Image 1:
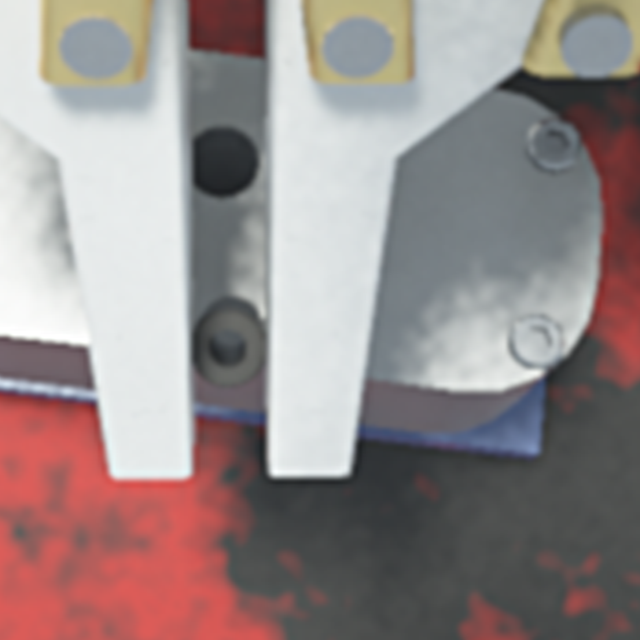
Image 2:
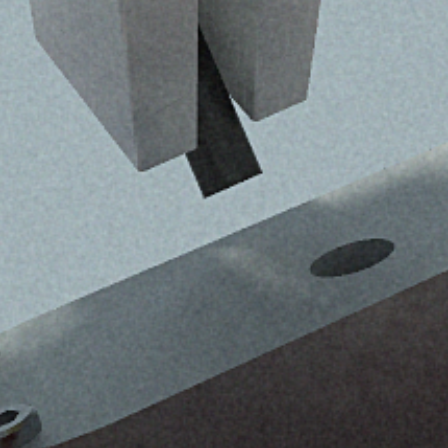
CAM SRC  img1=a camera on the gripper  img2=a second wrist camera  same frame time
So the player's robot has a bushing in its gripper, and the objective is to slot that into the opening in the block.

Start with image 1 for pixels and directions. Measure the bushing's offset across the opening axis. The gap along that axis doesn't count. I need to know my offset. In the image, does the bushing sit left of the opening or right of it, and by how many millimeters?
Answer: Right of it, 1.1 mm
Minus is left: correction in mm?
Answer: -1.1 mm
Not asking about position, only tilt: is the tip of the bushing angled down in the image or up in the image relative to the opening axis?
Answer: Up
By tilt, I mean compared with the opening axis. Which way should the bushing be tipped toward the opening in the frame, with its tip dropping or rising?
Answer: dropping
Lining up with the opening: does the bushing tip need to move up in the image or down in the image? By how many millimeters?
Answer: Up, 18.0 mm
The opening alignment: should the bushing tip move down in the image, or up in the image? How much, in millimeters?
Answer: Up, 18.0 mm
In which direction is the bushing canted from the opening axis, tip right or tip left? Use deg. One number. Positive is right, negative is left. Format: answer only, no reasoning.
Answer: +0.8
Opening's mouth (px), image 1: (222, 161)
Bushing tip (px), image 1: (232, 329)
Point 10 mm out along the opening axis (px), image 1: (221, 129)
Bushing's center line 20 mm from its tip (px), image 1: (228, 346)
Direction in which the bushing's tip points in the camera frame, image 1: [-0.02, -0.04, 1.00]
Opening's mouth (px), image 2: (352, 257)
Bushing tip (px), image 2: (233, 185)
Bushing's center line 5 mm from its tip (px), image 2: (213, 138)
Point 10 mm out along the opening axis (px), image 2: (317, 148)
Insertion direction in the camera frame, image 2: [0.31, 0.94, 0.12]
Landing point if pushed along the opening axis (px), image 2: (248, 233)
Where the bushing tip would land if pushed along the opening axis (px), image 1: (232, 339)
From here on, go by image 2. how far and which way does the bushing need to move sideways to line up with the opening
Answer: 8.3 mm right
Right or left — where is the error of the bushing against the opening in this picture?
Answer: Left
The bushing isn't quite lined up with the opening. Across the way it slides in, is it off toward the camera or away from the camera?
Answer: away
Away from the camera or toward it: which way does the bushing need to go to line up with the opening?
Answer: toward
